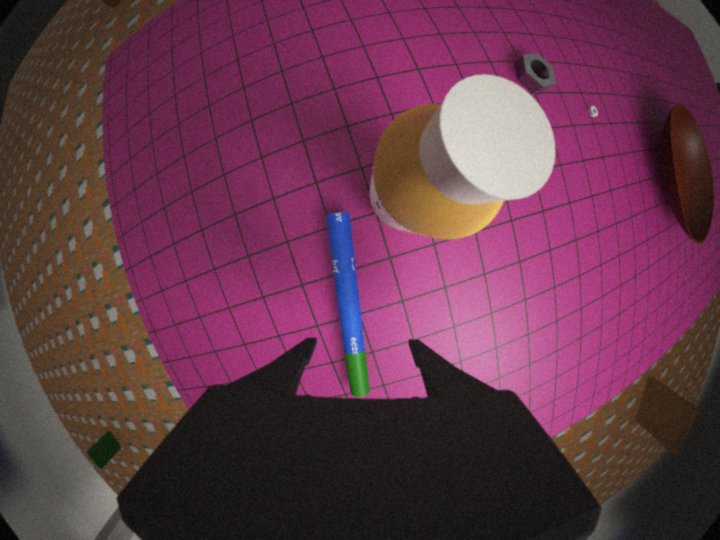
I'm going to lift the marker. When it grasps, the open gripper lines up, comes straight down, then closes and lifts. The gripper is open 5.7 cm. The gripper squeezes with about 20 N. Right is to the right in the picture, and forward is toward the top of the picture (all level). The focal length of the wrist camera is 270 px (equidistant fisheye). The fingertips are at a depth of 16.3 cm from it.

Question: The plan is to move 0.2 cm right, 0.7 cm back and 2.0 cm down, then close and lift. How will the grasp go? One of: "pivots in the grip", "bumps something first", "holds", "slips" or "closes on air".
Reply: closes on air

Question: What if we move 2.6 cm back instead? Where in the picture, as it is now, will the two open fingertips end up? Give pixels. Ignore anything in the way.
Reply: (318, 375) and (405, 376)
